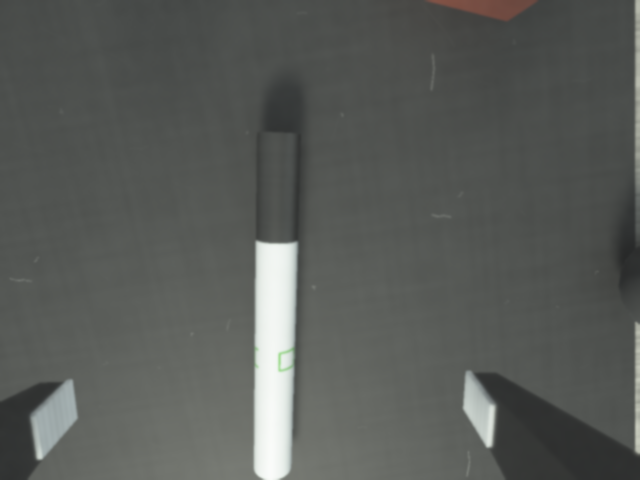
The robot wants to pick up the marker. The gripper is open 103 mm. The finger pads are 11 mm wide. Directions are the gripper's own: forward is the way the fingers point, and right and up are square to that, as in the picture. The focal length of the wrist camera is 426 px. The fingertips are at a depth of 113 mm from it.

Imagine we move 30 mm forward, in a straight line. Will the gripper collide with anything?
No
